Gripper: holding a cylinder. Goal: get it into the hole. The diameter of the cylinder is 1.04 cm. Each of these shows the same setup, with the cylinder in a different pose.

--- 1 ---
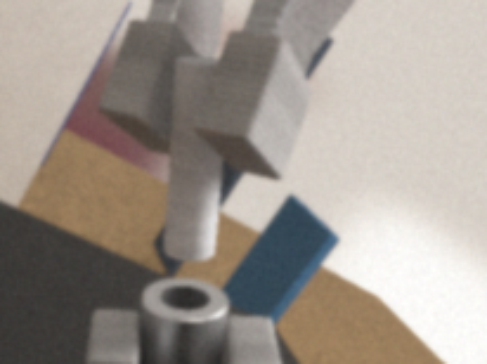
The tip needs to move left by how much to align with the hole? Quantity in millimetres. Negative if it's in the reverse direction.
0.0

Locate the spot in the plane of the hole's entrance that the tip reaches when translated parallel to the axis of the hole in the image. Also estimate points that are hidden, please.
[185, 297]

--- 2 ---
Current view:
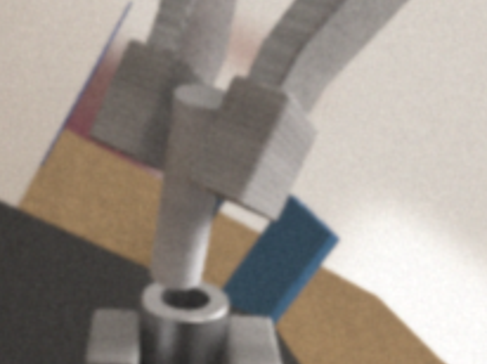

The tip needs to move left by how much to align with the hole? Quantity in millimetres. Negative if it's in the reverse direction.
-2.4

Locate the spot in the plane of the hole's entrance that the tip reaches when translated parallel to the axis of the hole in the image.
[172, 307]

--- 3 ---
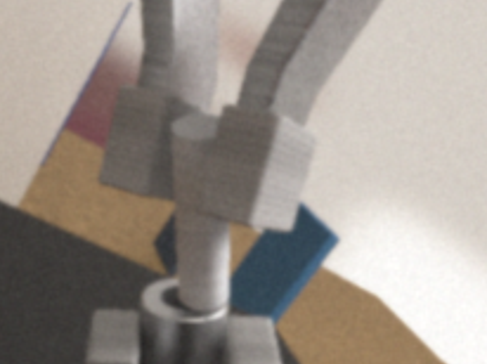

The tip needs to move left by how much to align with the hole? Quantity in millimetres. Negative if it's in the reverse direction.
+3.8

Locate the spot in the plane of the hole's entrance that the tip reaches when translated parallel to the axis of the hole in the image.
[202, 304]

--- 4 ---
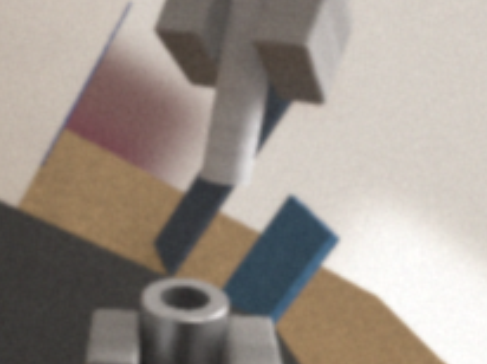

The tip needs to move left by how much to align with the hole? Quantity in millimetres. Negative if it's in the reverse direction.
+6.0

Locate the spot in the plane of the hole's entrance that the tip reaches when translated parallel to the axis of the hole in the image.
[214, 278]

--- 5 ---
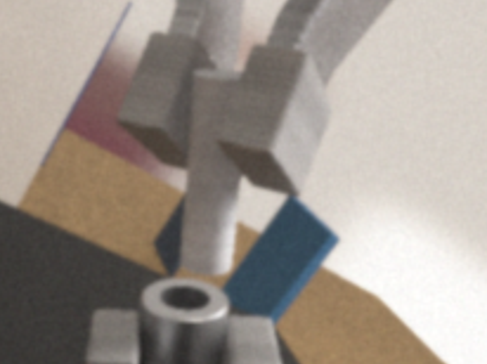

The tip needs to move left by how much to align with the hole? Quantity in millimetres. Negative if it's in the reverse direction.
+3.6

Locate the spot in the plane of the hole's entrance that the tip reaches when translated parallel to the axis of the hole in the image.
[201, 303]

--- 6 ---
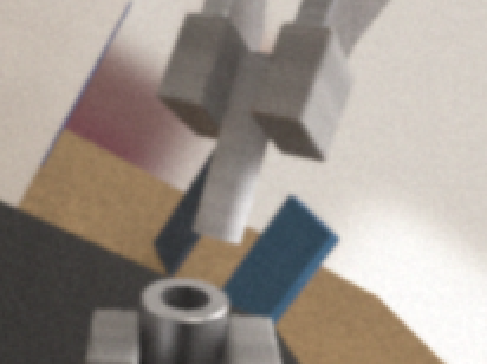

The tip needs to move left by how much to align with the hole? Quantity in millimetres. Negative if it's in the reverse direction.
+5.5

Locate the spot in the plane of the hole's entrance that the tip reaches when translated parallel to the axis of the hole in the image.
[211, 287]

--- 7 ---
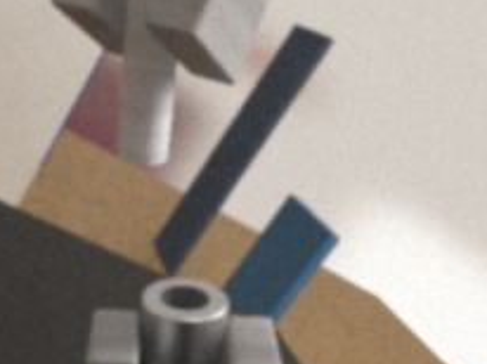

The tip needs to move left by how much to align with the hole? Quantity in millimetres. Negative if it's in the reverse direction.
-10.9

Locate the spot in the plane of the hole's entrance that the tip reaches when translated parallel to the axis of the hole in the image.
[136, 276]

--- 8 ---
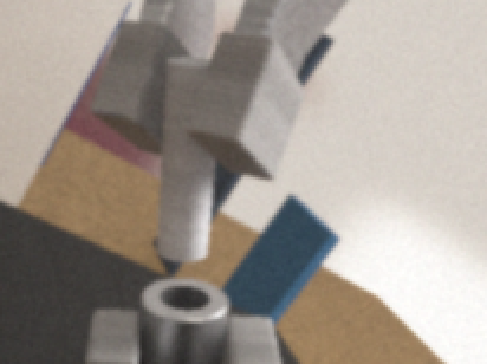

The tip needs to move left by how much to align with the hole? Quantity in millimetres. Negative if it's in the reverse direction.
-1.5

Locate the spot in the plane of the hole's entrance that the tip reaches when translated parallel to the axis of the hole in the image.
[178, 297]
